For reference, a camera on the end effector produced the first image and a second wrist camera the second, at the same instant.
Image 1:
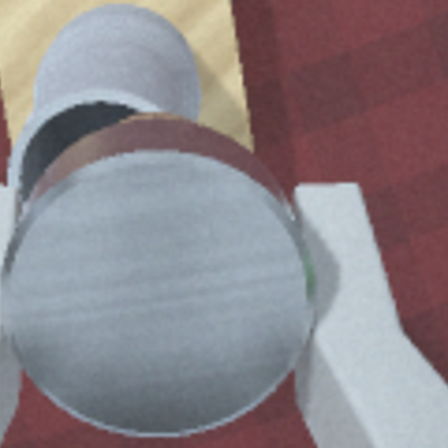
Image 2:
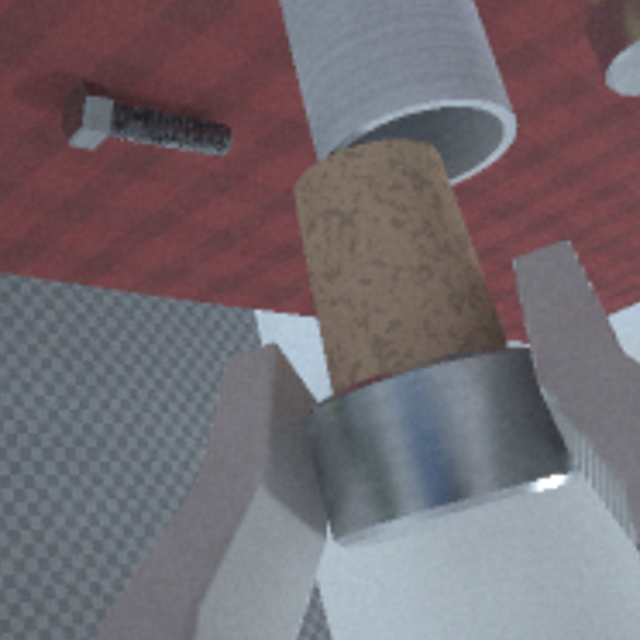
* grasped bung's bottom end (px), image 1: (157, 181)
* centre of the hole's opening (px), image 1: (101, 181)
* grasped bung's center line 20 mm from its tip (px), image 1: (157, 224)
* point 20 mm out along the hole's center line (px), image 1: (93, 227)
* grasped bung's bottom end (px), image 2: (367, 176)
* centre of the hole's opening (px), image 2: (420, 153)
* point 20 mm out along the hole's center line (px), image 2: (461, 294)
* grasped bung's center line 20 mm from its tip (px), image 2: (406, 317)
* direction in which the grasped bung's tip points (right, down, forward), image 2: [-0.26, -0.90, 0.35]
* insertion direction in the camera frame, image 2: [-0.25, -0.90, 0.36]
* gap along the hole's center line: 0.3 mm
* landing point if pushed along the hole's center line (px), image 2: (367, 174)
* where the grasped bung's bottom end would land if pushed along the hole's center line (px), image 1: (157, 180)
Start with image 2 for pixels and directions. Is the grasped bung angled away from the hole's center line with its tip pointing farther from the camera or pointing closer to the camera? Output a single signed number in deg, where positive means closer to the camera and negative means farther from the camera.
1
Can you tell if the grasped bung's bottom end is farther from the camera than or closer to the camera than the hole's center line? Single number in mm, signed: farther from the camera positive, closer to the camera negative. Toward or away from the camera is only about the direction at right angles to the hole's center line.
1.7
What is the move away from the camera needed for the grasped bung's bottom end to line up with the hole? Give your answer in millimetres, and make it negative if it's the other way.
-1.7
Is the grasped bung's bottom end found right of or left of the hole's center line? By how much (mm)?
7.5 mm left
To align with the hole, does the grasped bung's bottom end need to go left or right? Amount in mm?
7.5 mm right
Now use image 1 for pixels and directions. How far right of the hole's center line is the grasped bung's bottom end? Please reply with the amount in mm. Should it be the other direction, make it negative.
7.7
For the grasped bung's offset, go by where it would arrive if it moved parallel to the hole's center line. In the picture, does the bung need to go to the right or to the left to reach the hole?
It needs to go to the left.
